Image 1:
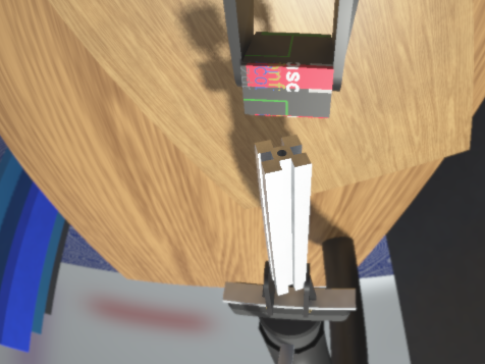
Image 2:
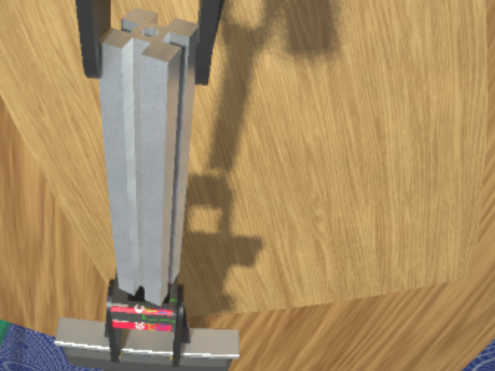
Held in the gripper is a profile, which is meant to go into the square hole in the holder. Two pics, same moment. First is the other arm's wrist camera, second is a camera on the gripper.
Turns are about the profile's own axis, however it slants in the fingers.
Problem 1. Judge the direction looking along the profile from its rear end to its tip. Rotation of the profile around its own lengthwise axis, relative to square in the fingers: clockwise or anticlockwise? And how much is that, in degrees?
22° clockwise
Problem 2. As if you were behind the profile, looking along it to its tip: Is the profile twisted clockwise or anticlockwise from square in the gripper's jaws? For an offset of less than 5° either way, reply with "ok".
clockwise
